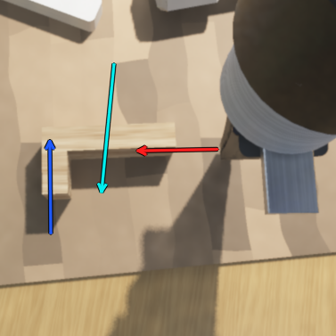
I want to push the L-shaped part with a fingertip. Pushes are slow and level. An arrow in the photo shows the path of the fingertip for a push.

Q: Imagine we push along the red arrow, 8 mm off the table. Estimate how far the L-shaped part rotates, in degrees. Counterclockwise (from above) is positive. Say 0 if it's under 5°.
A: 0
